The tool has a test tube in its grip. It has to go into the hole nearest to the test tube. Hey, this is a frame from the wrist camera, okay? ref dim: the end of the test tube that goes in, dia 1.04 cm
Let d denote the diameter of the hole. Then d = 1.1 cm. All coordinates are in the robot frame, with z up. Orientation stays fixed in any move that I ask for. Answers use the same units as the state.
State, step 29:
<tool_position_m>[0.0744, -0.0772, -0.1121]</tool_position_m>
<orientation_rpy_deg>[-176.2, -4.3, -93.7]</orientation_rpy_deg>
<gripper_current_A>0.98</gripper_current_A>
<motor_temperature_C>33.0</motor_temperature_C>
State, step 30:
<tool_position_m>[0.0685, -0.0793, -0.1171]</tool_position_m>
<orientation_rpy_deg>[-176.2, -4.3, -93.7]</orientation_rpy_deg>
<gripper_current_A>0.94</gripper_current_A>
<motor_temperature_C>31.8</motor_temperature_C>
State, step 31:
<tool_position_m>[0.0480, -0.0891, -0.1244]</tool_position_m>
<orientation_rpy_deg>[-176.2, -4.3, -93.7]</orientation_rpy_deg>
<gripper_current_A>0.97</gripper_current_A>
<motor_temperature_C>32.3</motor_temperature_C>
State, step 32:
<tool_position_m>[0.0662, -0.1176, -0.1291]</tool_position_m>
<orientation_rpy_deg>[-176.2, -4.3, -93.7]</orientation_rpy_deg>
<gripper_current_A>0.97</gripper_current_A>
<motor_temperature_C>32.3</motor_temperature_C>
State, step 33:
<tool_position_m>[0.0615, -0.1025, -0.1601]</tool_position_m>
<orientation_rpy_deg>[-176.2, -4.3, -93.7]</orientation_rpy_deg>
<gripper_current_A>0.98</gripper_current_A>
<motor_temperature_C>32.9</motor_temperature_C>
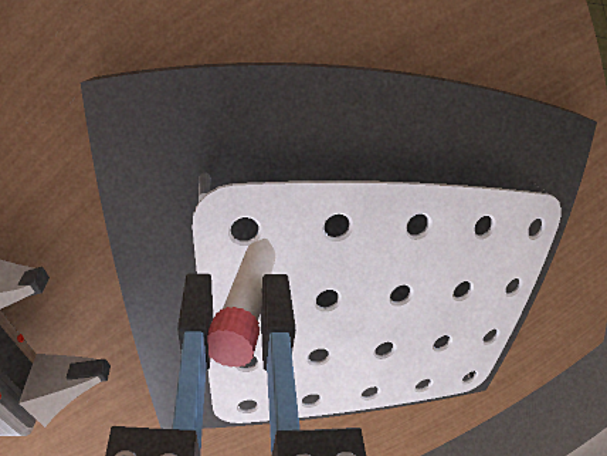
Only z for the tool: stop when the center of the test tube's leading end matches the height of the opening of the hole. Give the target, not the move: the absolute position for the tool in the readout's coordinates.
[0.0615, -0.1025, -0.1701]
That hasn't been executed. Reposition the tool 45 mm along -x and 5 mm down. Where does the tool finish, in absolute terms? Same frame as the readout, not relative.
[0.0165, -0.1025, -0.1651]
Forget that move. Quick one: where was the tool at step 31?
[0.0480, -0.0891, -0.1244]
